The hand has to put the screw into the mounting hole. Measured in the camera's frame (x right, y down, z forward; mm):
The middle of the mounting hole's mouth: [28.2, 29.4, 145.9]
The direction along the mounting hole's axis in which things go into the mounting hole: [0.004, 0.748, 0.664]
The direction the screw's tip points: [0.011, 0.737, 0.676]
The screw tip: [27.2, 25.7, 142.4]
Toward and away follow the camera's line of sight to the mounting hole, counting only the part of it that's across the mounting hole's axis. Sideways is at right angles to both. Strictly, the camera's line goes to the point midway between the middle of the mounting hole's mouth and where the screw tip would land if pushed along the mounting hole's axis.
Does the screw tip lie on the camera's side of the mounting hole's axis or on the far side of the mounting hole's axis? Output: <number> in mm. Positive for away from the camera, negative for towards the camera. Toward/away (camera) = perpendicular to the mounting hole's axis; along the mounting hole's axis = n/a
-0.4
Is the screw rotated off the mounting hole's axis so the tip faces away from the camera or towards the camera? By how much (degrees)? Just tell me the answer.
away, 1.0 deg
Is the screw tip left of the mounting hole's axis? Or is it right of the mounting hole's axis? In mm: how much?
left, 0.9 mm
